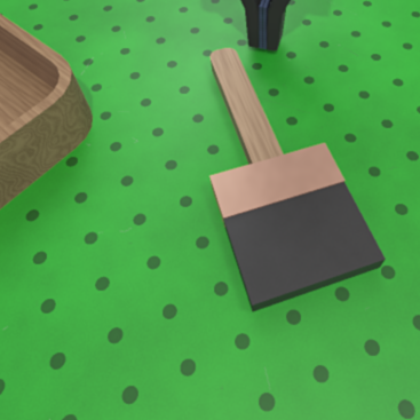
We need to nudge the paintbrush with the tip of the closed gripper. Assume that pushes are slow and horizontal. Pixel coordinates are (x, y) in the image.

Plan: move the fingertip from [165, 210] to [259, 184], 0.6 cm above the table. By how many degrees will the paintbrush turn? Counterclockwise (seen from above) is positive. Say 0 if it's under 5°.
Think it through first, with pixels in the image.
In the image, it goes mostly right.
The center of mass is at [274, 179].
The push's line passes through the center of mass.
Pushing right, through the center of mass, slides it with almost no turn.
Answer: 0
